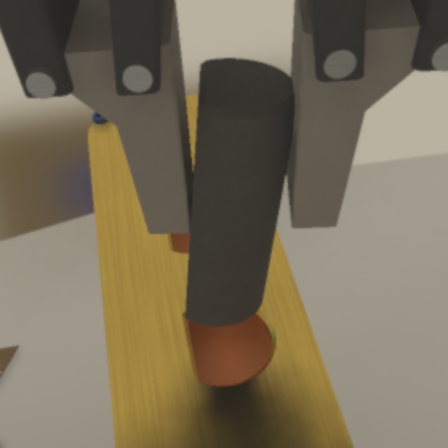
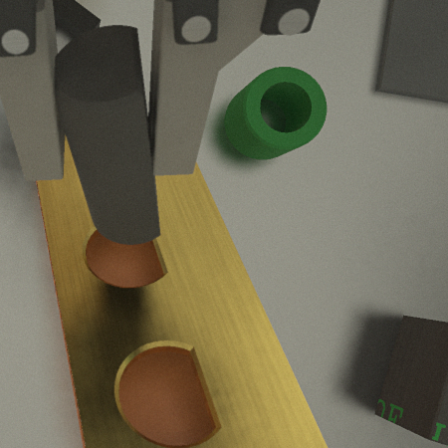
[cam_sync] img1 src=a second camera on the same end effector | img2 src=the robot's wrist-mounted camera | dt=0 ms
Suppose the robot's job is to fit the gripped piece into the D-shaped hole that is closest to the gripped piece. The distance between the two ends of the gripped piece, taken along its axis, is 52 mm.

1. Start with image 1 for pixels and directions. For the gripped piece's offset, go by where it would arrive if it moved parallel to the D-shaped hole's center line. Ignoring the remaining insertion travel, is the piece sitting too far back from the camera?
Yes.
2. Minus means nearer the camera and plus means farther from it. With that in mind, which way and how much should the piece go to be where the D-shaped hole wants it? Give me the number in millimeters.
-0.7 mm
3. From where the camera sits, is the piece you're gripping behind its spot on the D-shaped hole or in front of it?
Behind
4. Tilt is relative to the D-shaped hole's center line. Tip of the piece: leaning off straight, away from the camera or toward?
Toward
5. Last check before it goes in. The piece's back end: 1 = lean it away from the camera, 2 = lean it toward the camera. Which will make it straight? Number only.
2
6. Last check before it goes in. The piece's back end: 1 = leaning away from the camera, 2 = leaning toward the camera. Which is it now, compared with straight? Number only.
1
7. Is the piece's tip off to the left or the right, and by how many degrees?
The left, 8°
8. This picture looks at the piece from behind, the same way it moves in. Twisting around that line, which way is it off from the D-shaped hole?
Clockwise.
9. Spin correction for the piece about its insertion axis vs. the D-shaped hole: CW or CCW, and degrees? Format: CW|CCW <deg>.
CCW 11
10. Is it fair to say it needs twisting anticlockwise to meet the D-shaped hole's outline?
Yes
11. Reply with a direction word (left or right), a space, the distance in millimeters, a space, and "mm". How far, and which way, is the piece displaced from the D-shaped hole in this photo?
left 1.1 mm
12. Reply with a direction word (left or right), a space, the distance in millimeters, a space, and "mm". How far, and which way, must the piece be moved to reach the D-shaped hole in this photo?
right 1.1 mm
